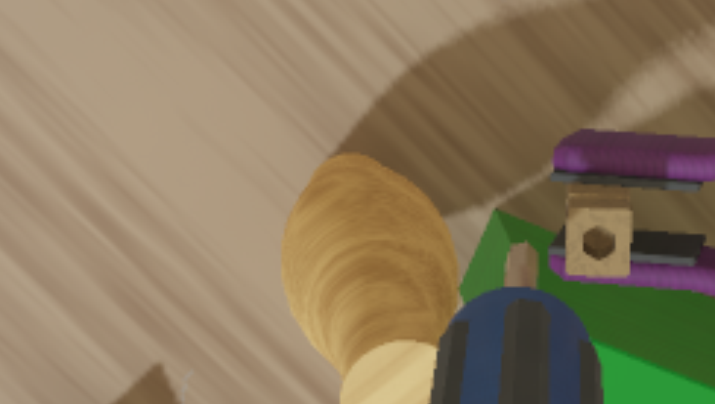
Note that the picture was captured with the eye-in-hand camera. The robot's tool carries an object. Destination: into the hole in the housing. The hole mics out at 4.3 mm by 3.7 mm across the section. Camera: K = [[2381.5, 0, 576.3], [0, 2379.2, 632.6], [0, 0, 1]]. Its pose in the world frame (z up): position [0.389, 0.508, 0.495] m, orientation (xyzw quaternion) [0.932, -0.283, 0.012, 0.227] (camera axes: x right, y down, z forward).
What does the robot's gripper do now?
Turn the object 15.6 degrees counterclockwise, as seen from its rear end. Shift the object 9 mm right. Then push it straight in.

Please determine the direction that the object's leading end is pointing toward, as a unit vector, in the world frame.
[0.11, -0.09, -0.99]

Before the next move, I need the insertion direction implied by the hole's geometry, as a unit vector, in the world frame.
[0.11, -0.09, -0.99]

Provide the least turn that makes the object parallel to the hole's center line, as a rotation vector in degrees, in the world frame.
[0, 0, 0]

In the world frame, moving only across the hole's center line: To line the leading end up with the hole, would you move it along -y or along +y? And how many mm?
5 mm -y
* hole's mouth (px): x=598, y=242
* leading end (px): x=522, y=256
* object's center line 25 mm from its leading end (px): x=518, y=320

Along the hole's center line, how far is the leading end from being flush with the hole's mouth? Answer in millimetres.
Can't tell exactly from nearly end-on: roughly 0 to 20 mm. A side view would help.
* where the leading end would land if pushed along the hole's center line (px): x=523, y=239
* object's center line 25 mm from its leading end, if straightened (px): x=518, y=320
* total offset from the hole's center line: 9 mm
